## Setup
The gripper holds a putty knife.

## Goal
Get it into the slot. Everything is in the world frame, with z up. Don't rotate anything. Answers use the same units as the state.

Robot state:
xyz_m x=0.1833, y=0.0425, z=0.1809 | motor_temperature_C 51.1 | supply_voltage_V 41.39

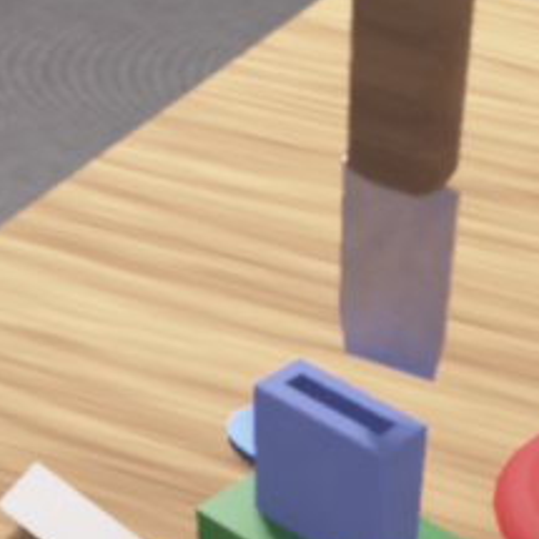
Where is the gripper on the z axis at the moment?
0.1809 m

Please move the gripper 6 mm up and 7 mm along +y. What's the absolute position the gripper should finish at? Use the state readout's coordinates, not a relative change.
x=0.1833, y=0.0495, z=0.1869

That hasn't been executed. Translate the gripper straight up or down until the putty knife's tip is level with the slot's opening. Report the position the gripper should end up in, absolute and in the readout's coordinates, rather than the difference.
x=0.1833, y=0.0425, z=0.1737
